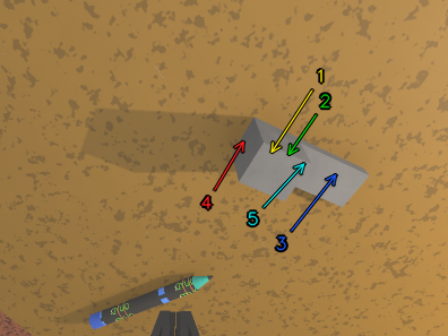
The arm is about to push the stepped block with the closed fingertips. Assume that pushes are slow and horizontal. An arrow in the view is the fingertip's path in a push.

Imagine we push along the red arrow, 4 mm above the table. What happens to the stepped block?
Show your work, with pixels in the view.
The push goes from (214, 189) to (243, 141).
In the view, it goes mostly up.
The center of mass is at (285, 163). Projected to the push's height, it's at (282, 155).
The push's line passes left of the center of mass.
Pushing up, left of the center of mass, turns it clockwise.
Answer: It slides, and turns clockwise by about 25° (seen from above).
